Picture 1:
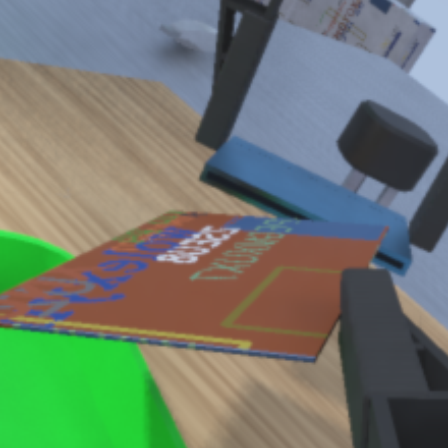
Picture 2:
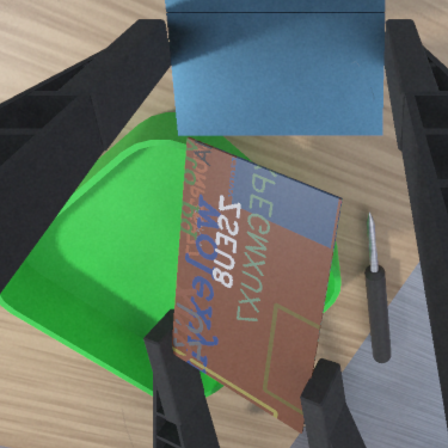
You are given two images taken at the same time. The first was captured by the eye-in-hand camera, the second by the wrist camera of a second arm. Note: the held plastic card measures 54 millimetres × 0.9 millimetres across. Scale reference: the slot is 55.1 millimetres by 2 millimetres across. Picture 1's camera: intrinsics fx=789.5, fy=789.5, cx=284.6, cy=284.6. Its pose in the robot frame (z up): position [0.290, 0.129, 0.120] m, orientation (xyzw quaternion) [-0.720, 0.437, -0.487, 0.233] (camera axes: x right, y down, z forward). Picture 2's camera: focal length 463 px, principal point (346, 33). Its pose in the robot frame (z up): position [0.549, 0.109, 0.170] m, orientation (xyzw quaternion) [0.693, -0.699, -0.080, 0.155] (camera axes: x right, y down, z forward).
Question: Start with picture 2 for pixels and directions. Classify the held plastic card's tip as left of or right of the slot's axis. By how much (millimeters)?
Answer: 6.8 mm left

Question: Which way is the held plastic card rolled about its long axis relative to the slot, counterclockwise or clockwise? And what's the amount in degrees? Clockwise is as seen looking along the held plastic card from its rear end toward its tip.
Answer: 24 degrees counterclockwise

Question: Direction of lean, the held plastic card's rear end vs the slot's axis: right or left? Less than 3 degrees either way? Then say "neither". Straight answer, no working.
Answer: left

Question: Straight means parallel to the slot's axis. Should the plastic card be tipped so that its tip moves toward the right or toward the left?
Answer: Its tip should move toward the left.

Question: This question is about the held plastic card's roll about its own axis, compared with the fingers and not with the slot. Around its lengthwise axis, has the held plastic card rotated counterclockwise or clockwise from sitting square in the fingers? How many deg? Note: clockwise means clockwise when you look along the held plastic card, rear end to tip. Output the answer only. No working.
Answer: 1 degree clockwise
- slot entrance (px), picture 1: (305, 220)
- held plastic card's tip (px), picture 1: (277, 219)
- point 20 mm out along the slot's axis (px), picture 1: (298, 243)
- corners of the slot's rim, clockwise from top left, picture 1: (209, 171), (403, 262), (399, 269), (206, 178)
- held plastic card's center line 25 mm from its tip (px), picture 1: (247, 242)
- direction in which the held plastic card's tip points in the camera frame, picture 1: [0.24, -0.27, 0.93]
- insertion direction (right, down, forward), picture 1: [0.10, -0.34, 0.94]
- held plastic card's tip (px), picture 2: (259, 165)
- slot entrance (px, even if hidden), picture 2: (281, 131)
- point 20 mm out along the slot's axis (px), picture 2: (283, 192)
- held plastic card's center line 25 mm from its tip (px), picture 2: (251, 237)
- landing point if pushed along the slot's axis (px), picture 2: (257, 131)
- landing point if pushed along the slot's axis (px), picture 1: (281, 208)
